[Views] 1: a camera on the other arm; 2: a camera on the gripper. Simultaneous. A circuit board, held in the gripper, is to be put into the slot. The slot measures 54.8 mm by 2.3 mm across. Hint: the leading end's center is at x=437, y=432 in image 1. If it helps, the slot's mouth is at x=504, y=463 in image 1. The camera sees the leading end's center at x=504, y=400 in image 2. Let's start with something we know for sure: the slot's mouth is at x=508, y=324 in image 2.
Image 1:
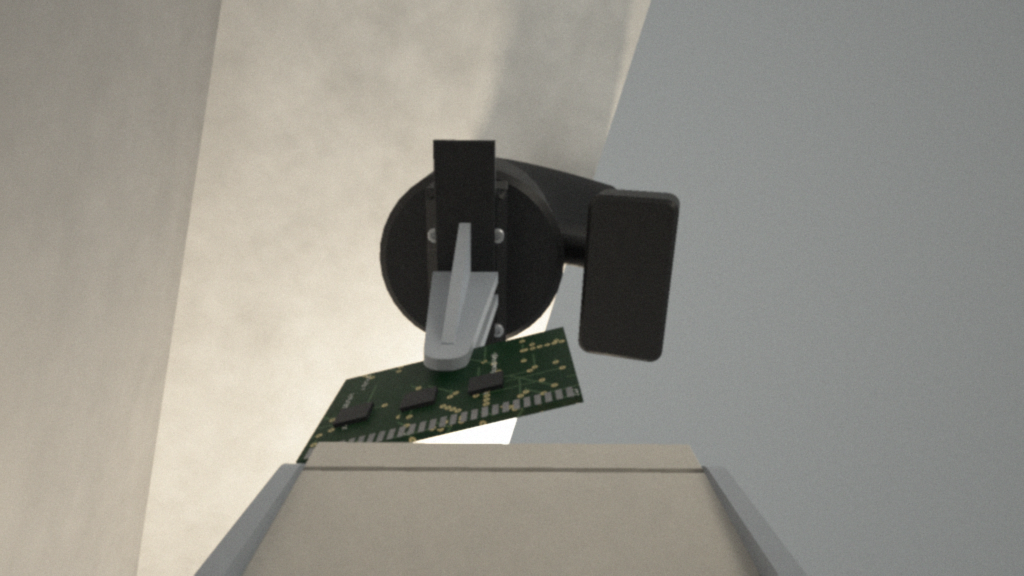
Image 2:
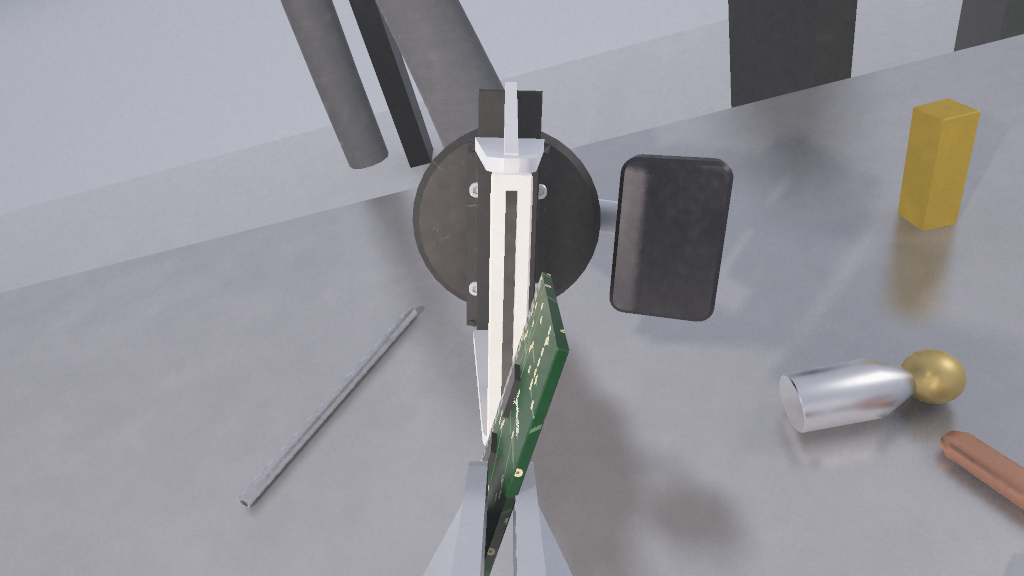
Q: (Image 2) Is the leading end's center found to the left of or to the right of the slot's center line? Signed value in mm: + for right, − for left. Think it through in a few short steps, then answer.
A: Leading end at x=504, y=400, slot at x=508, y=324
Gap along the axis ≈ 10.0 mm
Pushed straight in, it lands at x=504, y=377
Its miss has a component of 3.9 px left
Scale that way ≈ 4.78 px/mm
Offset = 3.9 / 4.78 = 0.8 mm
Answer: -0.8

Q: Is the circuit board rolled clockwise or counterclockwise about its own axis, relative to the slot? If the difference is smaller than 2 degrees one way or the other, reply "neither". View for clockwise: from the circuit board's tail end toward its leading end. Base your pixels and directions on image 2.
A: clockwise

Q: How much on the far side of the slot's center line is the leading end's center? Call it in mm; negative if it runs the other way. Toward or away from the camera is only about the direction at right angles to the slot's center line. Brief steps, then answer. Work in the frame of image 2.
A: Image 2: leading end at x=504, y=400, slot at x=508, y=324
Image 1: leading end at x=437, y=432, slot at x=504, y=463
Let g be the gap along the axis, d the offset away from image 2's camera, and s the offset to the right in image 2
s ≈ -0.8 mm
In image 2 it looks 14.8 mm out along the axis: 0.35 g + 0.94 d + 0.01 s = 14.8
In image 1 it looks 5.2 mm out along the axis: 0.56 g + 0.02 d + 0.83 s = 5.2
Solving: g = 10.0 mm, d = 12.0 mm
Answer: 12.0

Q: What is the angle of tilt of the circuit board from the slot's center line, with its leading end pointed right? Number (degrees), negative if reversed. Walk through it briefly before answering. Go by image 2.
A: Leading end at x=504, y=400
30 mm back along its center line: x=502, y=500
If it were straight, that would be at x=503, y=500
The difference has a component of 1.4 px left
At about 6.89 px/mm, that's 1.4 / 6.89 = 0.2 mm
Its tail end leans asin(0.2 / 30) = 0° that way
Answer: 0

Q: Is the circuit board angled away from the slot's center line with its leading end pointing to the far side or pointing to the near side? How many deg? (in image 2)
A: 0 degrees

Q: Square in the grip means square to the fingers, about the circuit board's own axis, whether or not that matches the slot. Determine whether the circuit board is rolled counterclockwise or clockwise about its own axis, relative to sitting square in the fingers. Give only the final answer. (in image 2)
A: clockwise
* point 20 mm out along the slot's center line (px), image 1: x=504, y=404
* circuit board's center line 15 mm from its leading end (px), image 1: x=445, y=394
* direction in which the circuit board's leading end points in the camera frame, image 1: [0.01, 0.29, -0.96]
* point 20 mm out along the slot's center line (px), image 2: x=508, y=365
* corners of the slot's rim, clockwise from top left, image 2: x=505, y=190, x=517, y=190, x=510, y=440, x=499, y=440
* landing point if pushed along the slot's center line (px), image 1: x=430, y=465
